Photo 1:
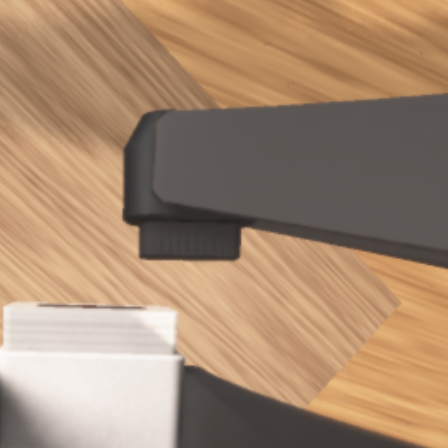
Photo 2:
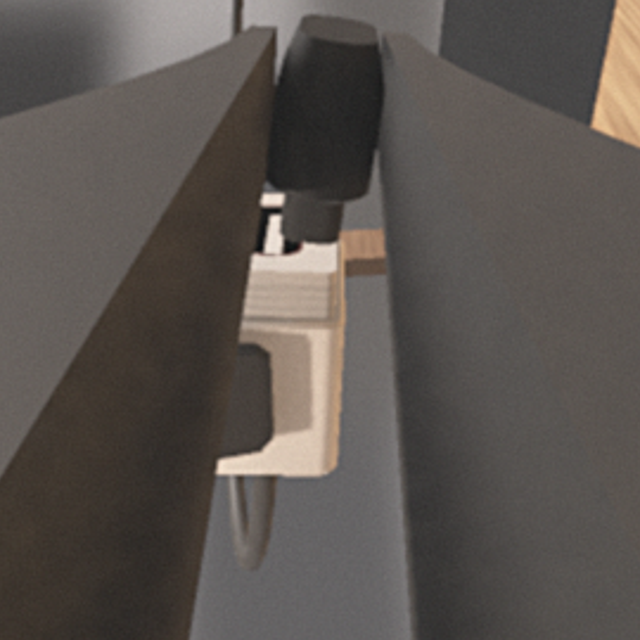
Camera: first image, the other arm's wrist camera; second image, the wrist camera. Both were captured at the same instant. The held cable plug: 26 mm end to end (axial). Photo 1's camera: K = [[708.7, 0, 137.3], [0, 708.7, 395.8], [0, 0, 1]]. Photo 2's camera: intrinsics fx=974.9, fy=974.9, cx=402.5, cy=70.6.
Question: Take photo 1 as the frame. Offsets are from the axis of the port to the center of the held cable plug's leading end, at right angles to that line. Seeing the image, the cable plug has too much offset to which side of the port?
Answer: The right
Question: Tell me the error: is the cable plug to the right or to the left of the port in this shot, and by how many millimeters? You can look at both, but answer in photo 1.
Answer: To the right, 18.0 millimeters
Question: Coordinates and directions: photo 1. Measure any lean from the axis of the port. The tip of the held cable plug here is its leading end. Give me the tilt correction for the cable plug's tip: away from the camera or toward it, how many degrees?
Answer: Away from the camera, 6°
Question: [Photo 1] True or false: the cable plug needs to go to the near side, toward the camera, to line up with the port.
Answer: True
